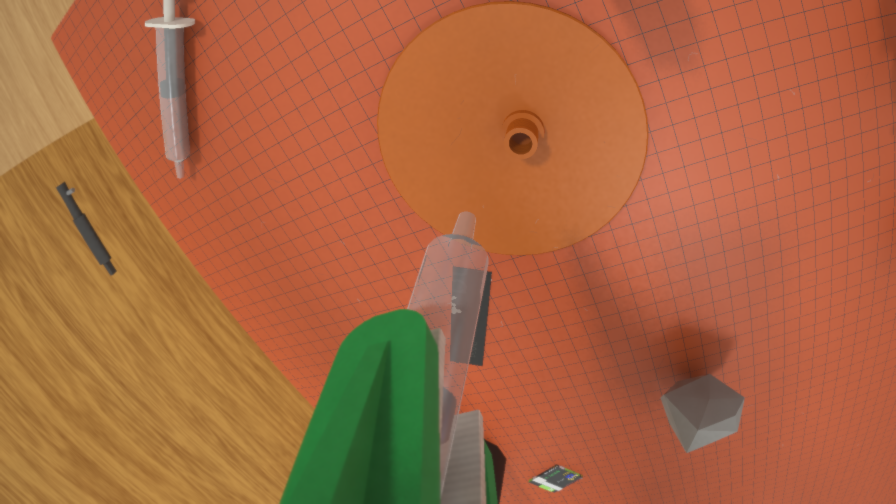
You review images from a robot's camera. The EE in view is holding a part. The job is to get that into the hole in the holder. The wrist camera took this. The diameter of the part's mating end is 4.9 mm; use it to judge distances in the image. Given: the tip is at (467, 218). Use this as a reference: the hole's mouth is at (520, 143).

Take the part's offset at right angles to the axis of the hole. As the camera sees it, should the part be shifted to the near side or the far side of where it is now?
the far side
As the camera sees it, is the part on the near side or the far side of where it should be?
the near side
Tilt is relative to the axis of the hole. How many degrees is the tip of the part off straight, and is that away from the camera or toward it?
9°, toward the camera
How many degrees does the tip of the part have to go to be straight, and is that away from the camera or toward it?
9°, away from the camera
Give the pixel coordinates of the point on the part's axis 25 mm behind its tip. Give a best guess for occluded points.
(444, 307)
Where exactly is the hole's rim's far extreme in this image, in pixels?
(517, 154)
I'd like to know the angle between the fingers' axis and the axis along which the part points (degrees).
19 deg
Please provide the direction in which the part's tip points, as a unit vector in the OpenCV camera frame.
[0.19, -0.68, 0.71]
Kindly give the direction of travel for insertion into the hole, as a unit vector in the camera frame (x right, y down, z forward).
[0.20, -0.56, 0.80]
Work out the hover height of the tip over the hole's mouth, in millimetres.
65.0 mm
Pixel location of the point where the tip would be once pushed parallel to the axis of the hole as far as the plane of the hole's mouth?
(500, 120)
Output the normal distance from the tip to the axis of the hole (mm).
10.7 mm
